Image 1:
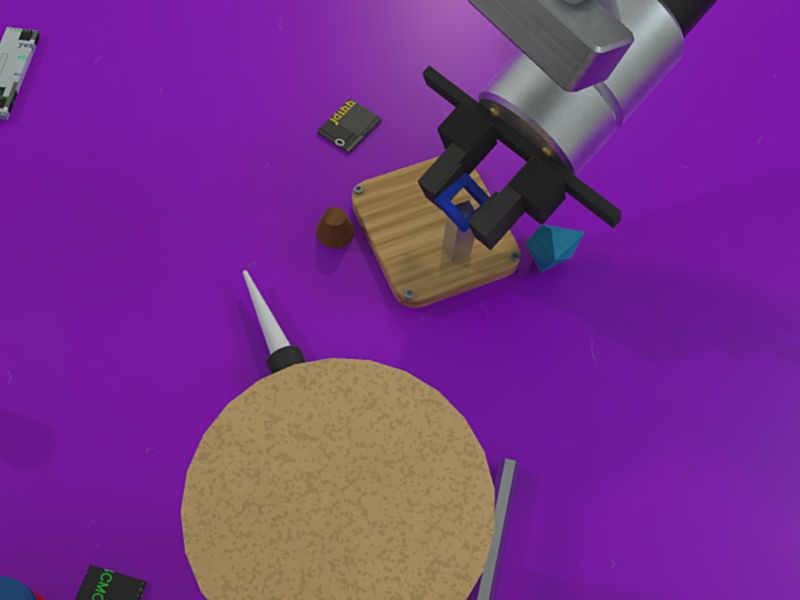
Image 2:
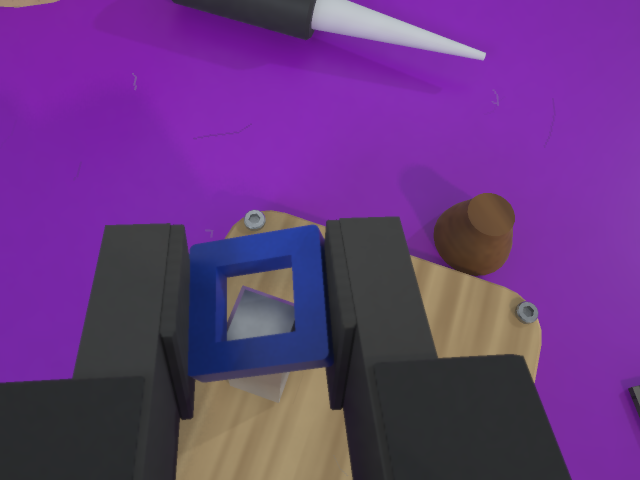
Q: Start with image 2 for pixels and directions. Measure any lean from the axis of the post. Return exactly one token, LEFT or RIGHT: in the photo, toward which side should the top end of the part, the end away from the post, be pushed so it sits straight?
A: RIGHT

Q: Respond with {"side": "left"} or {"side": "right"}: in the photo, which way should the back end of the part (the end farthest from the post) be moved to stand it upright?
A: {"side": "right"}

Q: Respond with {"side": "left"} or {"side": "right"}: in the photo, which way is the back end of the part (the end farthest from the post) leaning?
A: {"side": "left"}

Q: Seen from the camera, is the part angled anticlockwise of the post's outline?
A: Yes

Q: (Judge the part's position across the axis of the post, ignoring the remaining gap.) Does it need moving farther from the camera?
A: No.

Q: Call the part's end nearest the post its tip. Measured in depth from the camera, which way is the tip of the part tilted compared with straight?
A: Toward the camera

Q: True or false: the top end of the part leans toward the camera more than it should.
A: False

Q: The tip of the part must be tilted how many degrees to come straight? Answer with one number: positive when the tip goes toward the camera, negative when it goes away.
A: -3°
